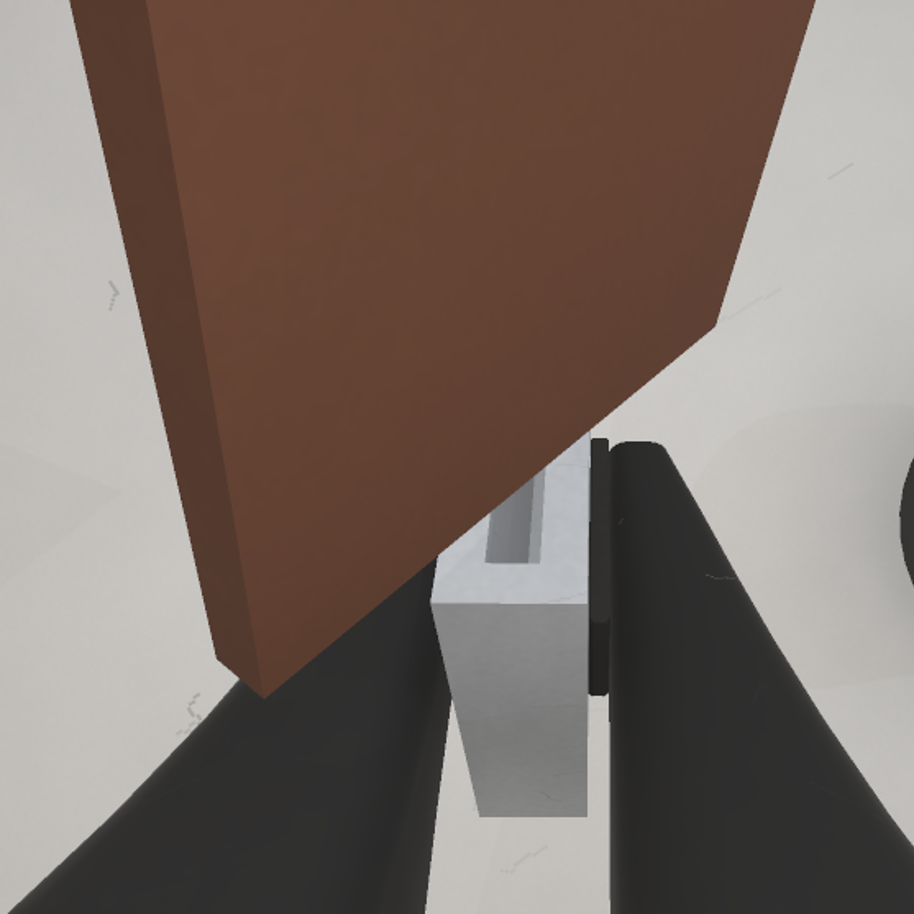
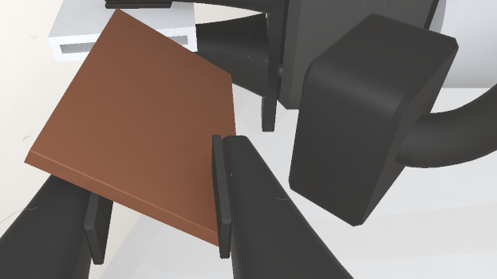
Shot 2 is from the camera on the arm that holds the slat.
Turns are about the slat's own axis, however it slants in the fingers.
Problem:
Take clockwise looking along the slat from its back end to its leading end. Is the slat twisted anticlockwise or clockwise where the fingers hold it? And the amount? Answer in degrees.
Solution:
Clockwise, 32°
